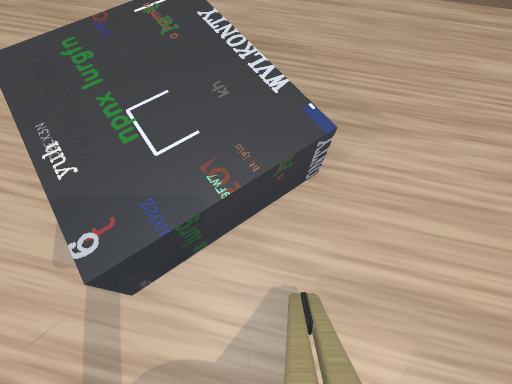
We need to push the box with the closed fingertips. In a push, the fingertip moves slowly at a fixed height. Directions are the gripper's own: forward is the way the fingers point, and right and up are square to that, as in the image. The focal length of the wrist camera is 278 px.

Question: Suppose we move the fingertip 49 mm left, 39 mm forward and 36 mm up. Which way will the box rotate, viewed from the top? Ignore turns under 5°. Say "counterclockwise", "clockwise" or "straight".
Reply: straight

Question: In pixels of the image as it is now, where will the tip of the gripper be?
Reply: [204, 189]
